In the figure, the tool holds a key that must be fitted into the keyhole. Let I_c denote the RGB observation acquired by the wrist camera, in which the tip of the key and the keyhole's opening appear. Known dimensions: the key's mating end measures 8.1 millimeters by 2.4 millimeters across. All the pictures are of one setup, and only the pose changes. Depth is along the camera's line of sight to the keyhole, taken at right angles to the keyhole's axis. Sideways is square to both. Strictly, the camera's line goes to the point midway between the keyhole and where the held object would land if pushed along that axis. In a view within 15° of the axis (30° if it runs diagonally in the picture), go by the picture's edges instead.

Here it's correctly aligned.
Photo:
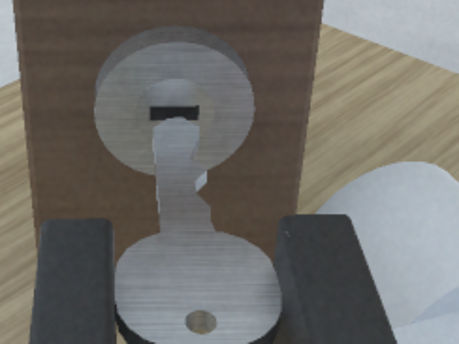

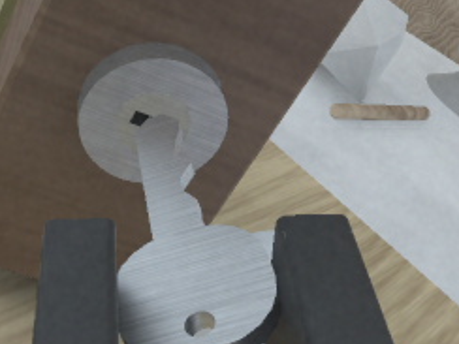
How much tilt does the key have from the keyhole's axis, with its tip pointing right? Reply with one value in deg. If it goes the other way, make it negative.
-2
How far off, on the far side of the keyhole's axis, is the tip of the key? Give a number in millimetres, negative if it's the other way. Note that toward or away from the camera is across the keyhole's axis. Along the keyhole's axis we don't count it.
-7.6
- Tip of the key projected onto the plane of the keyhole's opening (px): (152, 89)
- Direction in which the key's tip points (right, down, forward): [-0.08, -0.57, 0.82]

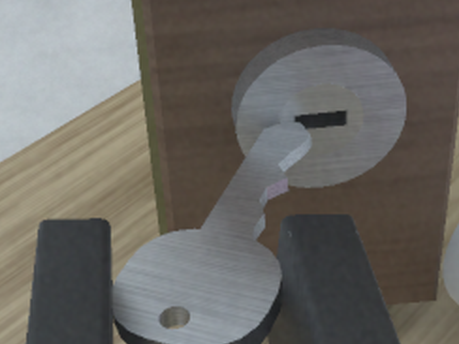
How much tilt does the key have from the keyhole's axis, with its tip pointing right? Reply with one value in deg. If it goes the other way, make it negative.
+27
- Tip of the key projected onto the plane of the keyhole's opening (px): (293, 125)
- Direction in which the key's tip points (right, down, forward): [0.47, -0.54, 0.70]
